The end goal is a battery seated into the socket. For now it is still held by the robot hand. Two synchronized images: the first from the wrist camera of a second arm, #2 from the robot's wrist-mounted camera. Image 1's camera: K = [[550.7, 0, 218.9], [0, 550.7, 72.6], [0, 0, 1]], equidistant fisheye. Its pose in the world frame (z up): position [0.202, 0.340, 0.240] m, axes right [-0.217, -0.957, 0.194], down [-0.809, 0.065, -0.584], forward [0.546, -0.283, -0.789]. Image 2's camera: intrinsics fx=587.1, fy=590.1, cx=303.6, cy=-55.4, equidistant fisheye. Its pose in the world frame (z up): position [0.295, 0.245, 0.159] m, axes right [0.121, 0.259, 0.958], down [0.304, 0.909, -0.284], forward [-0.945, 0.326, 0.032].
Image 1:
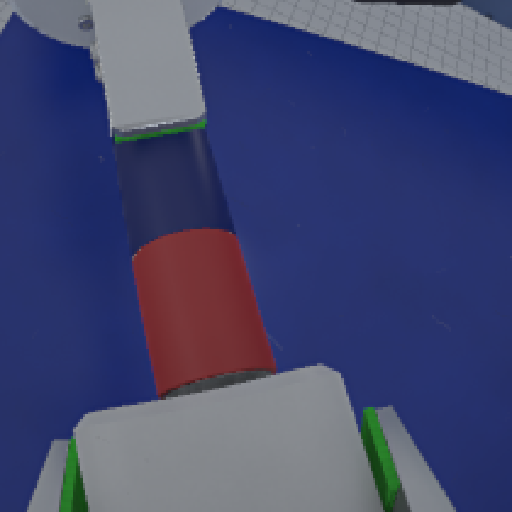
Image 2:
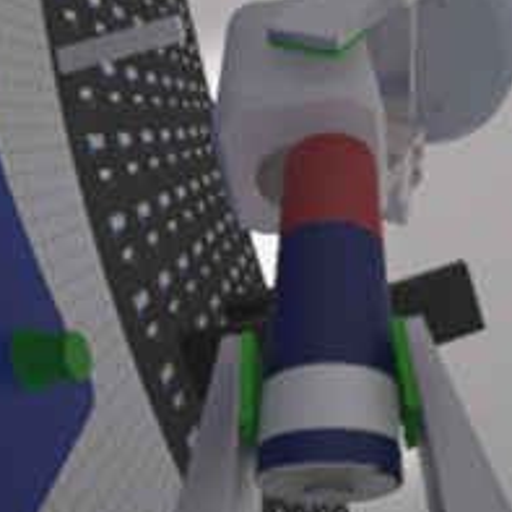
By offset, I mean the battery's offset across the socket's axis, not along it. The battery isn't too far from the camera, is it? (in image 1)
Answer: No, it isn't.

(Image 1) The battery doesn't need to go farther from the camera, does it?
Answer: Yes, it does.

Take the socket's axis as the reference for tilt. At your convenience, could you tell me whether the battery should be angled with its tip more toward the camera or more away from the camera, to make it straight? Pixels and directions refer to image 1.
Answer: Away

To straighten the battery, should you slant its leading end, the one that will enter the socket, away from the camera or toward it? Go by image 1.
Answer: away

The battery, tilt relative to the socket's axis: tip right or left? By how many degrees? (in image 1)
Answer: 0°
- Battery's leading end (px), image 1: x=218, y=387
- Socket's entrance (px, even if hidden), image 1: x=191, y=404
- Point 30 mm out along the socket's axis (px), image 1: x=156, y=240
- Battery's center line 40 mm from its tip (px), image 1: x=167, y=175
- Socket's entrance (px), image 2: x=300, y=182
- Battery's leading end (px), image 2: x=330, y=166
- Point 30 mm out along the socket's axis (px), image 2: x=307, y=298
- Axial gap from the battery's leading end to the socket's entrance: 1.1 mm
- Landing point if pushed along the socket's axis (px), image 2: x=329, y=162
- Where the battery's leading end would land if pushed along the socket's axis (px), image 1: x=220, y=394

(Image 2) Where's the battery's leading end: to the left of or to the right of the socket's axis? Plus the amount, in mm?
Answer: Right, 6.3 mm

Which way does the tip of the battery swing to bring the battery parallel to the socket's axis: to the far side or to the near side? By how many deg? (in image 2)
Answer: 0°
